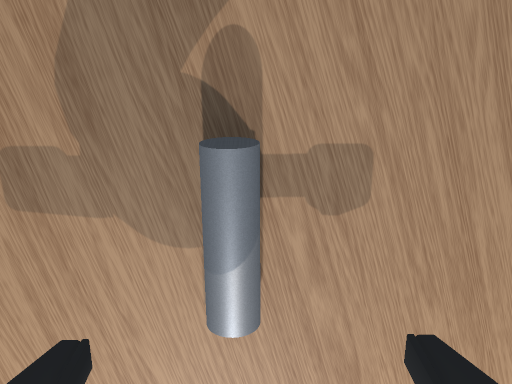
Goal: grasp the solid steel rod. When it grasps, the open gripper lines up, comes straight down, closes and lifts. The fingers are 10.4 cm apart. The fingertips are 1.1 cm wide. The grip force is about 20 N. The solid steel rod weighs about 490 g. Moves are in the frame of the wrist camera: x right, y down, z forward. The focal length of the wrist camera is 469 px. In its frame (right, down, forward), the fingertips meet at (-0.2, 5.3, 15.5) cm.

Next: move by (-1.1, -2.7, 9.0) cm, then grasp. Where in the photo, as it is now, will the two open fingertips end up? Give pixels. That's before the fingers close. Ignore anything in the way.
(131, 242) and (330, 239)

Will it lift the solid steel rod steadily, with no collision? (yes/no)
yes

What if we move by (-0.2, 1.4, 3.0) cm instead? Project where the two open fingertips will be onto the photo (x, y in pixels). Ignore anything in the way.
(113, 363) and (377, 358)

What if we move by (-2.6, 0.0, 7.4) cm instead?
(91, 300) and (304, 297)

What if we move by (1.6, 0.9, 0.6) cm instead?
(144, 371) and (445, 366)
